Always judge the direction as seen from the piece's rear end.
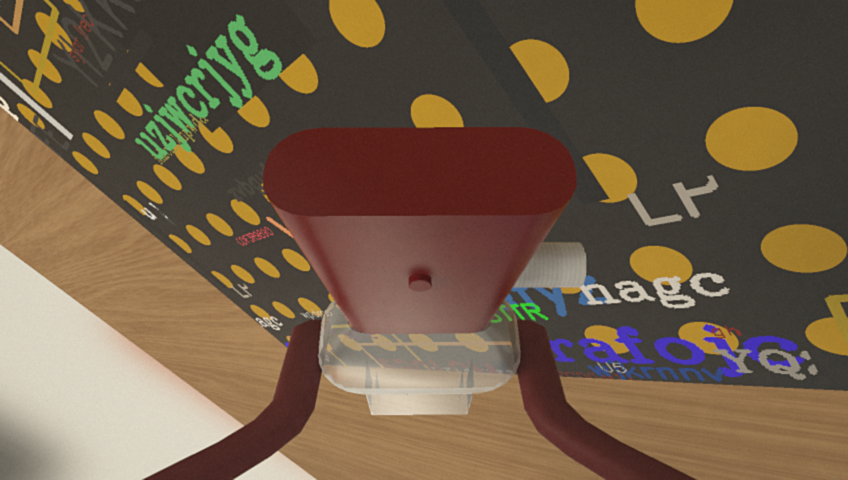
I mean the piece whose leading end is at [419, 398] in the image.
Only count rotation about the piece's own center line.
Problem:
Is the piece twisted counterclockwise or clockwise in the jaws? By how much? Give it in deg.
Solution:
Counterclockwise, 0.4°
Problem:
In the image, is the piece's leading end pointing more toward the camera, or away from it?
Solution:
Away
